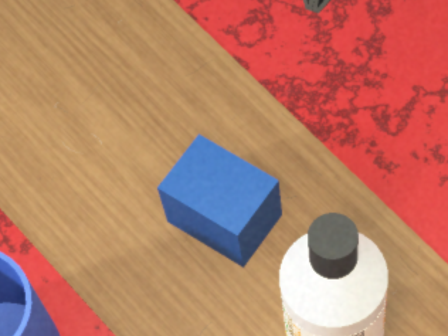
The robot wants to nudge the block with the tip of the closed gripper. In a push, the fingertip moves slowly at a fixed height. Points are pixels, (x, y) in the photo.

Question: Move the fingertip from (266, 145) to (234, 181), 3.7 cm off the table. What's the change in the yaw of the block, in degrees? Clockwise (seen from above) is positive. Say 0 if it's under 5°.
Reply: 0
